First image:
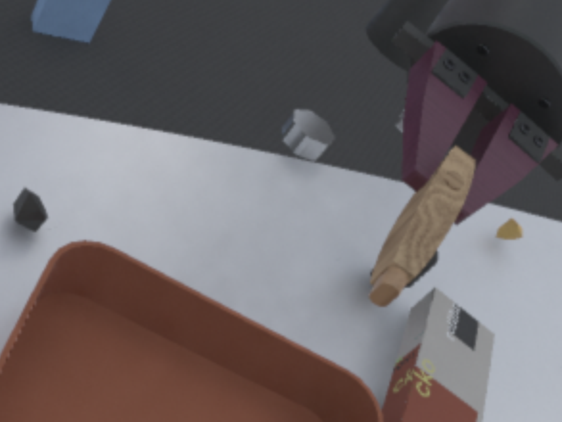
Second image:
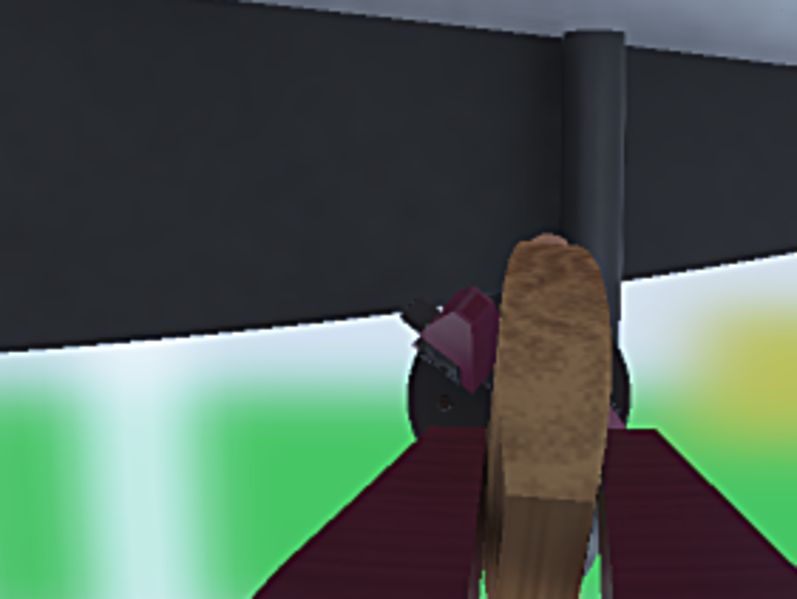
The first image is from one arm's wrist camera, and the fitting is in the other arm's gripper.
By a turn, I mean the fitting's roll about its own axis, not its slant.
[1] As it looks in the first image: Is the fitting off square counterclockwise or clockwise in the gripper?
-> counterclockwise
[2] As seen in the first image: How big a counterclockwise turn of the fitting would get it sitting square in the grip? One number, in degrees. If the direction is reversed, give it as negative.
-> -5
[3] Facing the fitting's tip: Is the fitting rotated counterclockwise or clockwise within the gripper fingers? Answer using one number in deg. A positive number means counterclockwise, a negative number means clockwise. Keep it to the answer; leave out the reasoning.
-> 5
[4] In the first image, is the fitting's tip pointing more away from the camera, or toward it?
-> toward
